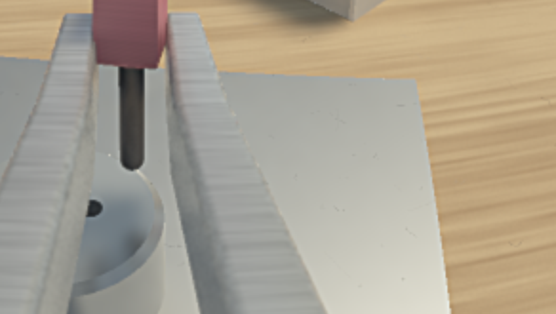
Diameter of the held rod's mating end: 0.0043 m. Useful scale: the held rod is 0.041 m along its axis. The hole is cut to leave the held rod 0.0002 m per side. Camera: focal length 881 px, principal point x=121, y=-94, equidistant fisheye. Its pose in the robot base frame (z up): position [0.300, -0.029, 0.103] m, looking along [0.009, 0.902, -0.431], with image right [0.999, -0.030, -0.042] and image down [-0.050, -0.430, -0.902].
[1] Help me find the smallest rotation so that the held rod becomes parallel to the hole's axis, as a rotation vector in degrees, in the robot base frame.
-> [7, -2, 0]
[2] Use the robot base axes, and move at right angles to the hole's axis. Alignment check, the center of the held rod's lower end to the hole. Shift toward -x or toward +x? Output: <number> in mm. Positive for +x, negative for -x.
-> -7.9
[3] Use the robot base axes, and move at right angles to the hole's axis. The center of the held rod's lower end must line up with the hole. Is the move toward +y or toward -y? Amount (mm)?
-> -y, 0.6 mm
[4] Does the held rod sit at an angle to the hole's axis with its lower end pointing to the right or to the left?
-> Left
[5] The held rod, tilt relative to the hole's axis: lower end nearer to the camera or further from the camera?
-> Nearer
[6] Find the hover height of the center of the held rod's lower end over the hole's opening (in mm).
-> 8.8 mm
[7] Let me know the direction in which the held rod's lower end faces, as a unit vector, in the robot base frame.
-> [-0.03, -0.12, -0.99]
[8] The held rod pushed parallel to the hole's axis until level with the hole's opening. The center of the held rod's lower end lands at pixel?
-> x=133, y=203
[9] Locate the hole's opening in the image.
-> x=89, y=208
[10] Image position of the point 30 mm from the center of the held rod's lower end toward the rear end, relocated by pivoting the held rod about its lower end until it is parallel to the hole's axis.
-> x=125, y=25
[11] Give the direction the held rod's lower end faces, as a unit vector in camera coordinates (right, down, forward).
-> [0.01, 0.95, 0.32]
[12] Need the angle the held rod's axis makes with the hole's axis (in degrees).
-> 7°
